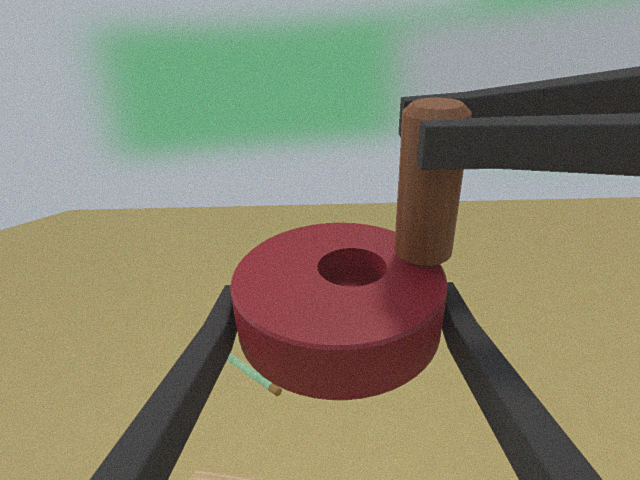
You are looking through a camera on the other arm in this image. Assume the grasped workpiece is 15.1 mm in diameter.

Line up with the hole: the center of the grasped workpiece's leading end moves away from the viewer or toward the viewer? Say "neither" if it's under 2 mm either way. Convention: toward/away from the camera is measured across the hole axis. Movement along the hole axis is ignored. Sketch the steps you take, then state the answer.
Leading end at (422,255), hole at (351,266)
Gap along the axis ≈ 0.6 mm
Pushed straight in, it lands at (422,257)
Its miss has a component of 12.2 px away from the viewer
Scale that way ≈ 2.04 px/mm
Offset = 12.2 / 2.04 = 6.0 mm
Answer: toward
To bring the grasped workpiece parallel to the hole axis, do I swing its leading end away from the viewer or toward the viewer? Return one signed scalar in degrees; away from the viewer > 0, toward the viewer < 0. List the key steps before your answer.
If it were straight, the grasped workpiece would be seen about 58° from end-on
It's seen about 58° from end-on
Its rear end leans 58 - 58 = 0°
Answer: 0
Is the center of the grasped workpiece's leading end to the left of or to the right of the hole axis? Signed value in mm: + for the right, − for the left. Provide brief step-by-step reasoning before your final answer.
Leading end at (422,255), hole at (351,266)
Gap along the axis ≈ 0.6 mm
Pushed straight in, it lands at (422,257)
Its miss has a component of 69.8 px to the right
Scale that way ≈ 3.78 px/mm
Offset = 69.8 / 3.78 = 18.5 mm
Answer: 18.5
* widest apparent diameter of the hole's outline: 69 px
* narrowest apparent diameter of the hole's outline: 38 px
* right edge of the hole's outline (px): (386,268)
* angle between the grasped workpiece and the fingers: 90°
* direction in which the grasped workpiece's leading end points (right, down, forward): [0.04, 0.86, 0.50]
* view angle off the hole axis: 56°
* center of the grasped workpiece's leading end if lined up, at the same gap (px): (351,264)
